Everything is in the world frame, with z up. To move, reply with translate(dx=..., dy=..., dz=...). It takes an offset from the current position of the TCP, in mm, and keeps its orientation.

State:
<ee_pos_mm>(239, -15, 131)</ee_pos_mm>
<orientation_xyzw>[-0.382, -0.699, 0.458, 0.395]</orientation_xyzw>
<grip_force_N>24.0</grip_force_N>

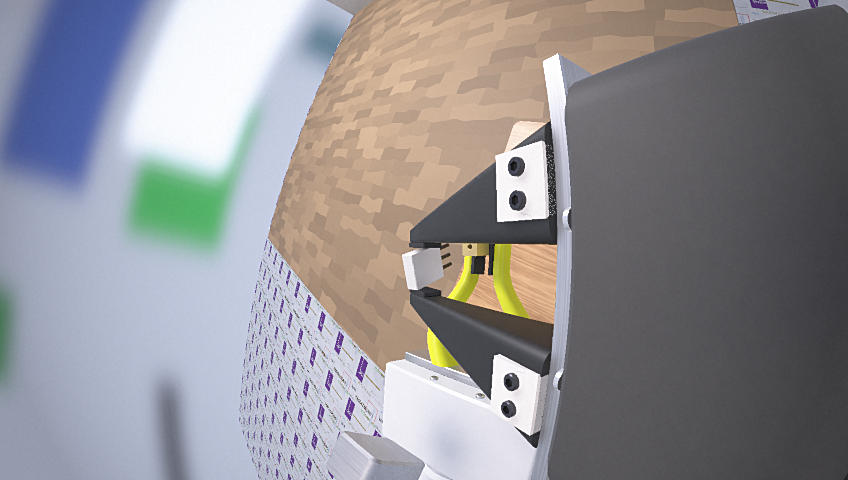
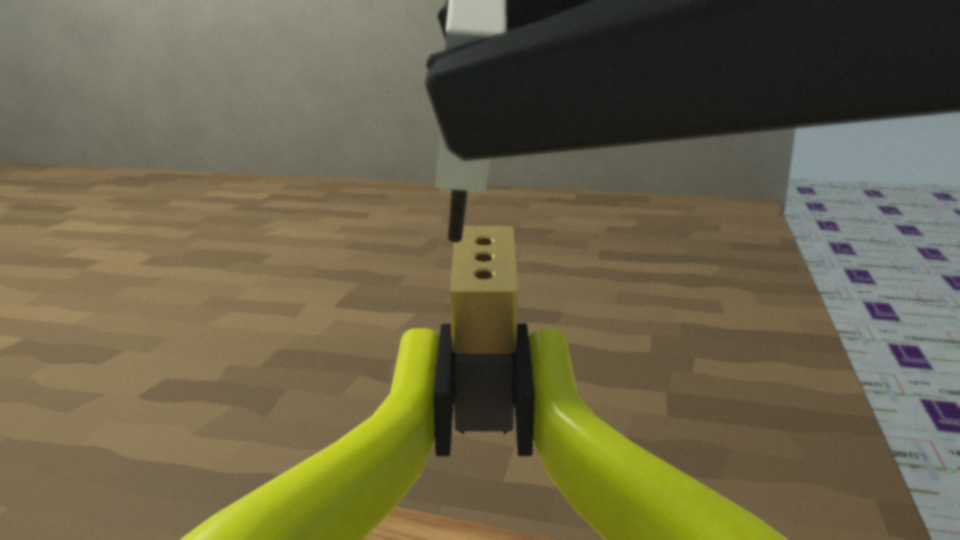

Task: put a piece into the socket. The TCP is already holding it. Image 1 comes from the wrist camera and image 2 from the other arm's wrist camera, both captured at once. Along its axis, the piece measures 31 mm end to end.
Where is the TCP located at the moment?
(239, -15, 131)
